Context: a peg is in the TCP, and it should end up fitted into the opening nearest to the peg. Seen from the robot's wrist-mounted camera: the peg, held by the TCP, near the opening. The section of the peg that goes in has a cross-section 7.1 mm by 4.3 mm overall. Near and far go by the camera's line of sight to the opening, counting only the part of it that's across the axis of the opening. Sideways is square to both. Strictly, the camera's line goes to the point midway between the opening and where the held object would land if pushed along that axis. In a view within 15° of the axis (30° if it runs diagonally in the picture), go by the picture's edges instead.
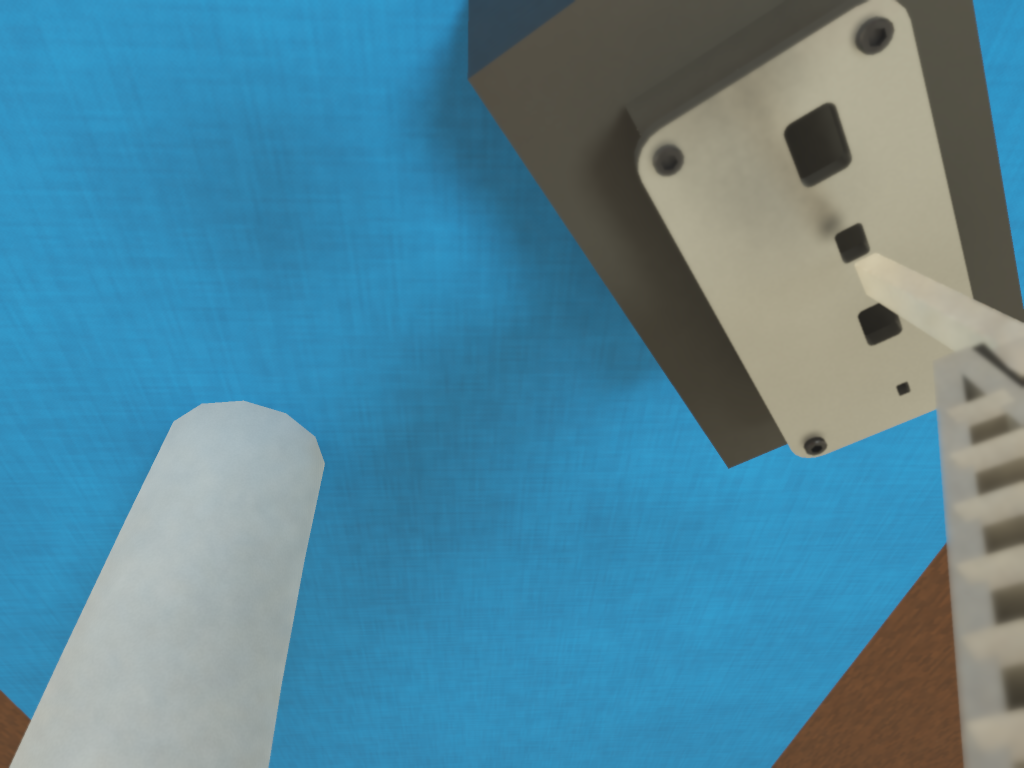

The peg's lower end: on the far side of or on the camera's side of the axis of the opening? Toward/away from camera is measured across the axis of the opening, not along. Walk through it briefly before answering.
Leading end at (872, 274), opening at (852, 243)
Gap along the axis ≈ 9.0 mm
Pushed straight in, it lands at (850, 249)
Its miss has a component of 3.8 px away from the camera
Scale that way ≈ 3.94 px/mm
Offset = 3.8 / 3.94 = 1.0 mm
So: Far side
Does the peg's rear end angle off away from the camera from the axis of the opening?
No
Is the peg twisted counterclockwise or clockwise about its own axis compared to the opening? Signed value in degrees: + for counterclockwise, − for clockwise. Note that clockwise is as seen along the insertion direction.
-3
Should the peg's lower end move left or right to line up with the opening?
Right
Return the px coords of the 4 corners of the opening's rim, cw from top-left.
(833, 235), (861, 220), (871, 251), (844, 265)
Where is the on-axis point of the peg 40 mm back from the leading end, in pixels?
(997, 344)
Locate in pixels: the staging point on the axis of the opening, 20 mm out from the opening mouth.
(904, 301)
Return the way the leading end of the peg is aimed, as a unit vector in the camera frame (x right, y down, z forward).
[0.11, -0.37, 0.92]
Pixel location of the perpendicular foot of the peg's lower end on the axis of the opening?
(874, 267)
